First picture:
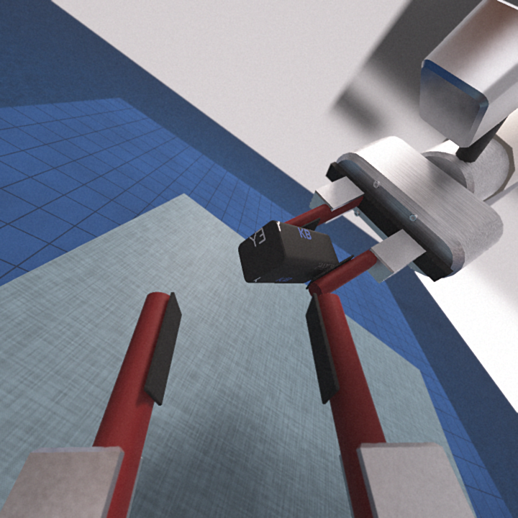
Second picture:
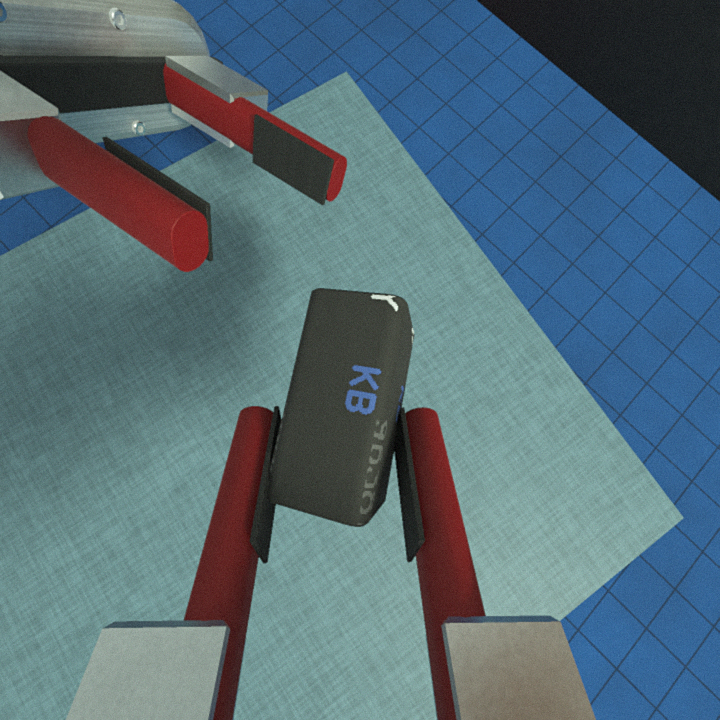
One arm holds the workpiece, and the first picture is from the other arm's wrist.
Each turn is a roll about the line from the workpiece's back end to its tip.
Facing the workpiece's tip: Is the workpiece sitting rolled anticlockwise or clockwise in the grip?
Clockwise
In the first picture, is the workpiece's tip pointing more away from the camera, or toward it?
Toward
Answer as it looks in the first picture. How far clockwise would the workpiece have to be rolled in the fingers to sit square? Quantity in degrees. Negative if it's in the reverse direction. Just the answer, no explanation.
-16.5
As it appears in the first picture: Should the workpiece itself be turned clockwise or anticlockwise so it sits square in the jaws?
Anticlockwise
